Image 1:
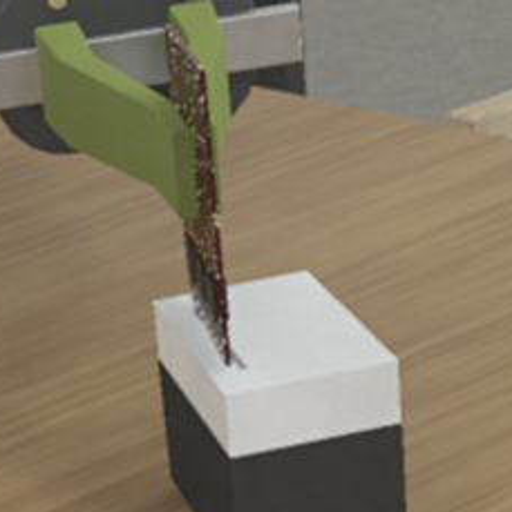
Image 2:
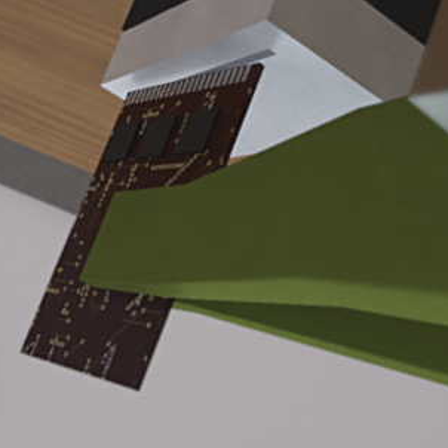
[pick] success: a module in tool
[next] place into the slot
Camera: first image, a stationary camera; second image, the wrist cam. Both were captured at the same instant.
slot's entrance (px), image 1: (217, 335)
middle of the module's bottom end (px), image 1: (210, 332)
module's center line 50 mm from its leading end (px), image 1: (191, 127)
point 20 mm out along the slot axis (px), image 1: (210, 257)
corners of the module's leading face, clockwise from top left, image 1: (191, 301), (197, 300), (231, 365), (225, 367)
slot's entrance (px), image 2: (204, 74)
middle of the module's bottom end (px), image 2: (189, 79)
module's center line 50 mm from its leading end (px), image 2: (105, 287)
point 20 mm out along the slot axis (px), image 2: (172, 155)
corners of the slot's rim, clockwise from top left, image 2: (146, 90), (268, 48), (277, 54), (153, 95)
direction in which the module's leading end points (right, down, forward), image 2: [0.38, -0.91, 0.18]
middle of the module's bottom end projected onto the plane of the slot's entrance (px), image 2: (192, 71)
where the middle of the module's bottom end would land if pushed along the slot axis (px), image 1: (211, 340)
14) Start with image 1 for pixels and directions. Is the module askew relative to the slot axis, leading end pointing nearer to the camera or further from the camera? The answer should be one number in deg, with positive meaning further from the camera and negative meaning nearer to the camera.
0
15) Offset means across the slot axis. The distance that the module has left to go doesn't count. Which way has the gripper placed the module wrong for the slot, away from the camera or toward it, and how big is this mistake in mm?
Toward the camera, 2.3 mm.
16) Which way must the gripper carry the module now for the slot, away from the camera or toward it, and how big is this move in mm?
Away from the camera, 2.3 mm.
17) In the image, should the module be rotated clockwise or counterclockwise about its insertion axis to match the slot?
counterclockwise
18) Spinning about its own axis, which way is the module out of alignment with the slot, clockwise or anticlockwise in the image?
It's out clockwise.
